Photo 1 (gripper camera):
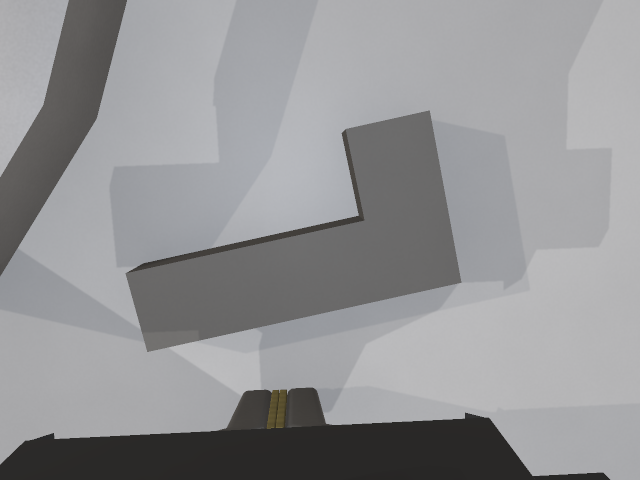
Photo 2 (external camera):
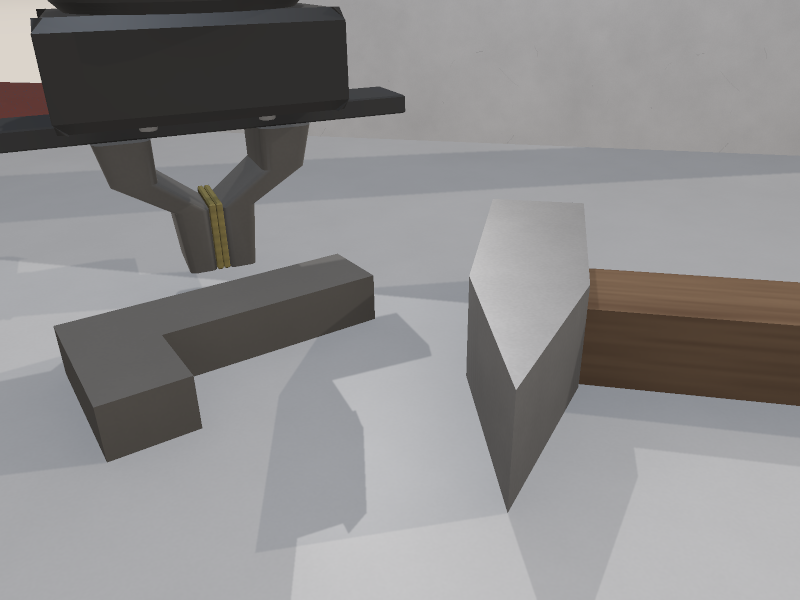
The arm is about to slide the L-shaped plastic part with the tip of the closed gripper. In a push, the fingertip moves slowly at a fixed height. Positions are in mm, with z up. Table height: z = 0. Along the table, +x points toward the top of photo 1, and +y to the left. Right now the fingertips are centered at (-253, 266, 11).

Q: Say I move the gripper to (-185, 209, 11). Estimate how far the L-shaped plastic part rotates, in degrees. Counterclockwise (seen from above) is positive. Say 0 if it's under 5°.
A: 25

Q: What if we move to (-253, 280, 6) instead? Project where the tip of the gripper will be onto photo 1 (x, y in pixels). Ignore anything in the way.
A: (235, 420)

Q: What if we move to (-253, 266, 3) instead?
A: (282, 415)
